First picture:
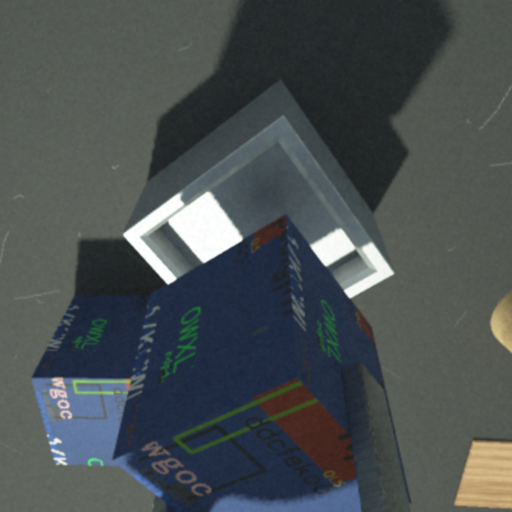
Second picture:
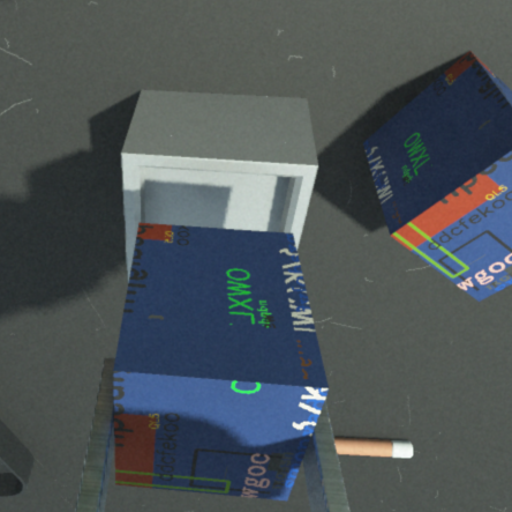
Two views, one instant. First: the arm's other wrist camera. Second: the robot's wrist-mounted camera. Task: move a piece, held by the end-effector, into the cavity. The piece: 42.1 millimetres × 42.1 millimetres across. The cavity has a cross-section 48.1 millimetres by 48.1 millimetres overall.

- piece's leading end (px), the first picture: (261, 310)
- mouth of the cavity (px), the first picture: (257, 254)
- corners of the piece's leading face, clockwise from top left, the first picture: (150, 293), (286, 213), (371, 326), (242, 386)
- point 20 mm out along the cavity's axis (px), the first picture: (256, 287)
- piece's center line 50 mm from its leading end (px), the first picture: (262, 466)
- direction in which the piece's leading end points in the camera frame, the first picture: [0.09, -0.63, 0.78]
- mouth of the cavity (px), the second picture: (210, 235)
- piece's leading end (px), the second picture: (207, 286)
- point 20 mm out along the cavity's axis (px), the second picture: (207, 276)
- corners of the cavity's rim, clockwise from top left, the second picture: (138, 170), (296, 180), (271, 292), (141, 280)
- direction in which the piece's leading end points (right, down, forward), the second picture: [0.09, -0.63, 0.78]
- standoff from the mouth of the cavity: 27.3 mm
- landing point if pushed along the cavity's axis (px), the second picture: (212, 229)
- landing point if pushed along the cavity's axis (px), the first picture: (262, 261)
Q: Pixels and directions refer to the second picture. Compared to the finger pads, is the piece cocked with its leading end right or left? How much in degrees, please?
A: 0.0°
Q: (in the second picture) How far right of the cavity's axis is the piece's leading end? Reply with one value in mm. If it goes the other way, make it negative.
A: 0.4
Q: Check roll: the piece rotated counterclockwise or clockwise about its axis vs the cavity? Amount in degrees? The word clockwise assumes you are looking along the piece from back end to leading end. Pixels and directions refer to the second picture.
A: clockwise, 1.5°
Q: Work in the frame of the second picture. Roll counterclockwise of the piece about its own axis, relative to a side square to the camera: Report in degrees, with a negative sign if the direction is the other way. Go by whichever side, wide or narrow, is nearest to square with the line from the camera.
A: -6.0
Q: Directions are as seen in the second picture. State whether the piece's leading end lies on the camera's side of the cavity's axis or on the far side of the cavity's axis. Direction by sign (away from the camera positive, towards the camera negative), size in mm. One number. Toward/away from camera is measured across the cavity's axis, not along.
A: -3.0
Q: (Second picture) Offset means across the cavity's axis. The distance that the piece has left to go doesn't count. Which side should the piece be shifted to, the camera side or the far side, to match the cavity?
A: The far side, 3.0 mm.
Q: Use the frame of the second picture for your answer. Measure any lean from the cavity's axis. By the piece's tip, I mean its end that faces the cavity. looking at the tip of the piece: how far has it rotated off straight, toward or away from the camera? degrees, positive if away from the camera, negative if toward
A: +5.4°
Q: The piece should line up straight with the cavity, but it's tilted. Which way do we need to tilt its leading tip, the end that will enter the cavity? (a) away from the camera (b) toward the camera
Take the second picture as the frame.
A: b
